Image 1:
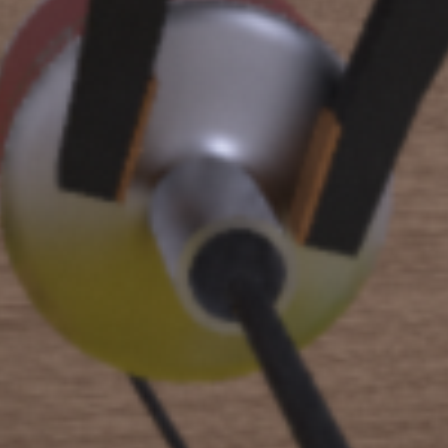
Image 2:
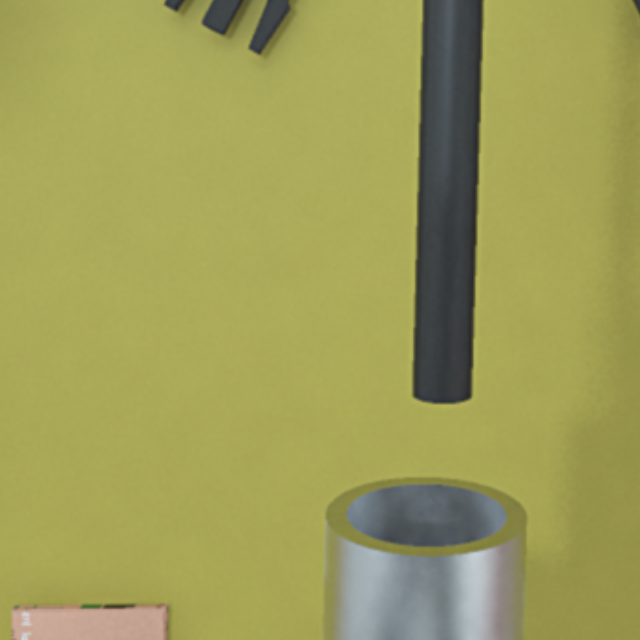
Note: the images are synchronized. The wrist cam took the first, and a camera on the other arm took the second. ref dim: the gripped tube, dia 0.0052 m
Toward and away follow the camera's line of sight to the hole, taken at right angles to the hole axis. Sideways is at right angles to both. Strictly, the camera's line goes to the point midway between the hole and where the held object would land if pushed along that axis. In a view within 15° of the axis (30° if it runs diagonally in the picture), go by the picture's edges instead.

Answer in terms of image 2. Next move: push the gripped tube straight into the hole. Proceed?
Yes. It's lined up and straight, so push it straight in.
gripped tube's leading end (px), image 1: [245, 291]
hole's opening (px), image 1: [237, 275]
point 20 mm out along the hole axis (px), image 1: [261, 324]
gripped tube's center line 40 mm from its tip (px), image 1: [301, 404]
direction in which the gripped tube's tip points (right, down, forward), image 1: [-0.27, -0.15, 0.95]
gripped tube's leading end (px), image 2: [442, 395]
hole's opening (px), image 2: [426, 513]
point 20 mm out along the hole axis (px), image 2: [433, 285]
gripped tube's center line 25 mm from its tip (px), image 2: [450, 102]
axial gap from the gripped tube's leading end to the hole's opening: 11 mm
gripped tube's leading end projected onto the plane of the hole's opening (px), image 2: [438, 518]
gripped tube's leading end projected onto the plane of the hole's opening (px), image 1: [232, 266]
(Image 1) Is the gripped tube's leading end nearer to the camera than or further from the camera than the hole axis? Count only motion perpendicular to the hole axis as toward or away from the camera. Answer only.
nearer
